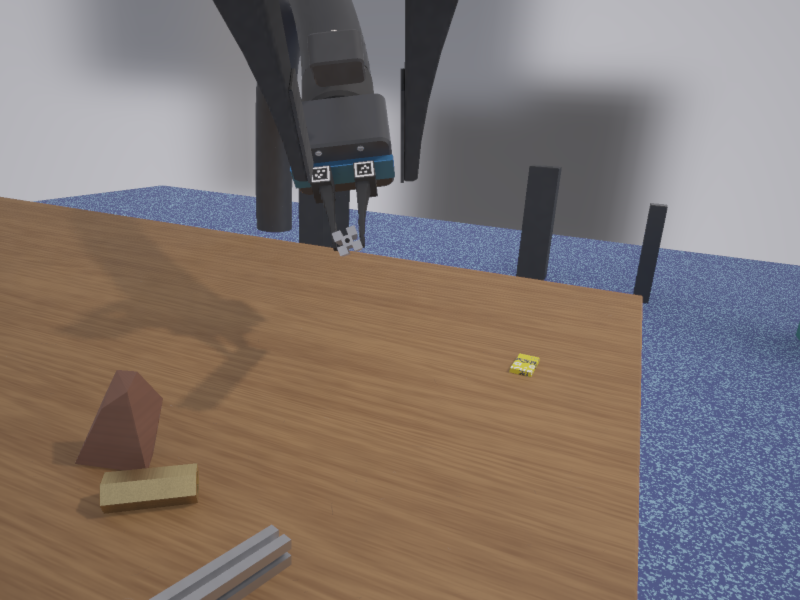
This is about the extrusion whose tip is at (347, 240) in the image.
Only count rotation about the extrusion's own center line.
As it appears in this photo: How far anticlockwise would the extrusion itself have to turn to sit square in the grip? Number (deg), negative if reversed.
-13.9
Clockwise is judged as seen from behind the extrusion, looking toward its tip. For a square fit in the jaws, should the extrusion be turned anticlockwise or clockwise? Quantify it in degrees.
Anticlockwise, 13.9°
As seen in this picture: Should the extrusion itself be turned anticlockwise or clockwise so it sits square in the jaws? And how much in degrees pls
Clockwise, 13.9°
